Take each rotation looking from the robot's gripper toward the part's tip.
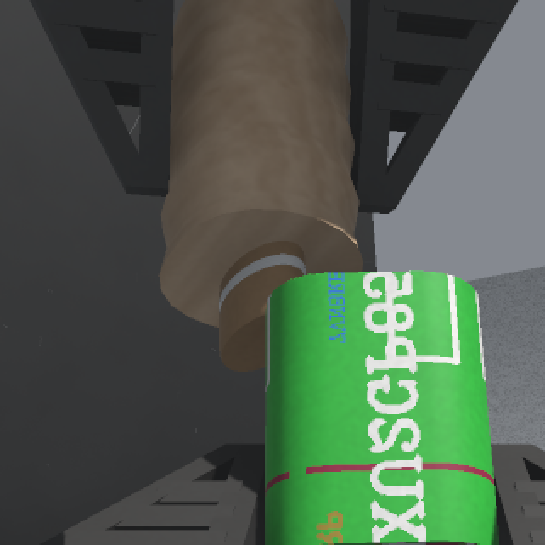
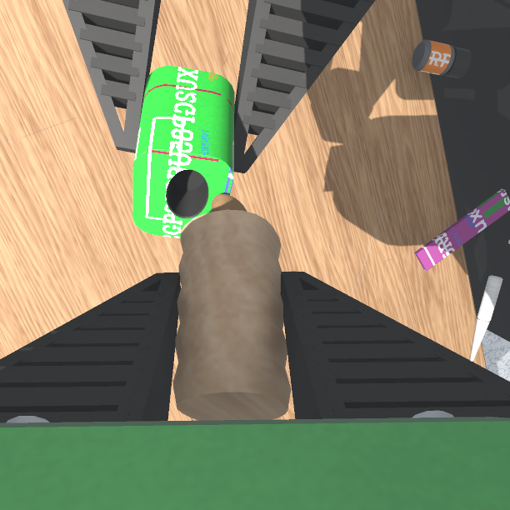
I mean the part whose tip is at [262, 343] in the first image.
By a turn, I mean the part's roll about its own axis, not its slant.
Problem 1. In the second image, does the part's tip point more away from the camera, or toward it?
Away
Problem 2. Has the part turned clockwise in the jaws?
No
